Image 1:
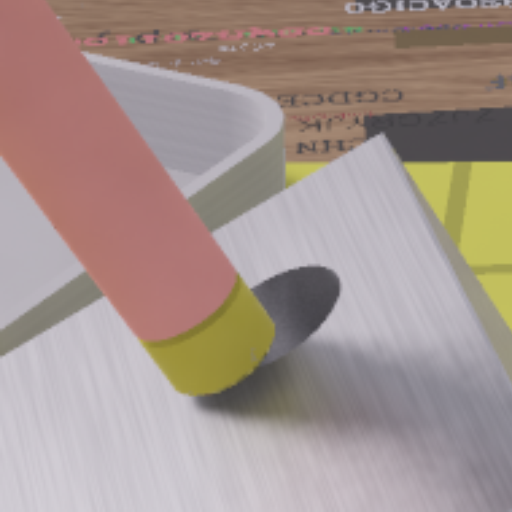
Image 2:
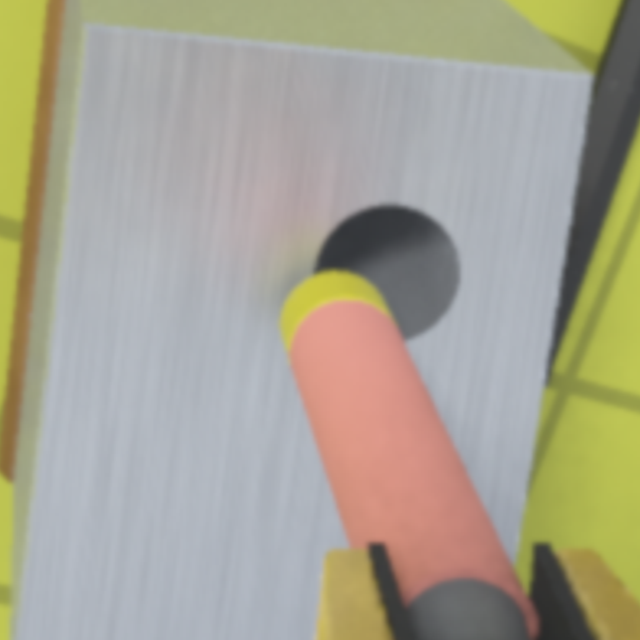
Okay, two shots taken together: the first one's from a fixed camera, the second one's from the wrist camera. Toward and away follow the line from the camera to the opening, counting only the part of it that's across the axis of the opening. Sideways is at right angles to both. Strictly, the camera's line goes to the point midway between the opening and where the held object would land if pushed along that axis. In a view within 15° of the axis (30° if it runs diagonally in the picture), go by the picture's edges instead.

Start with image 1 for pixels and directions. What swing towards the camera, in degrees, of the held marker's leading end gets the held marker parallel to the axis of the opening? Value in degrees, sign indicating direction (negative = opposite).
0

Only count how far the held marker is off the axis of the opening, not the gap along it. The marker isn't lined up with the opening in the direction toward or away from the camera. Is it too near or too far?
Too near

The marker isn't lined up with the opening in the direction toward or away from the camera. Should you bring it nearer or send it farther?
Farther

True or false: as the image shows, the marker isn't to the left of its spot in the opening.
False

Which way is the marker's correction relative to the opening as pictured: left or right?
Right
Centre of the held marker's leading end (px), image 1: (228, 360)
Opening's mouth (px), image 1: (272, 318)
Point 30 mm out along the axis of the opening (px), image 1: (125, 109)
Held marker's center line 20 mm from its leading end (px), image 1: (128, 223)
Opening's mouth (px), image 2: (387, 274)
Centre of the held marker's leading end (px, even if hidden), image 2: (332, 320)
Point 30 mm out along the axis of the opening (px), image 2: (446, 387)
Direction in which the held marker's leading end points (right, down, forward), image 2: [0.00, -0.19, 0.98]
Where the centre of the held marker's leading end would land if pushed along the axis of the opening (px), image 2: (330, 315)
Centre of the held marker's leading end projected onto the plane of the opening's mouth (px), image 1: (234, 369)

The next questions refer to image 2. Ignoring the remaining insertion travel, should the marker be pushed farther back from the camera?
No.

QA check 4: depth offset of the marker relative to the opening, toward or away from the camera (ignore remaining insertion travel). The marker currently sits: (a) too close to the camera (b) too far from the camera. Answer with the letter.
b
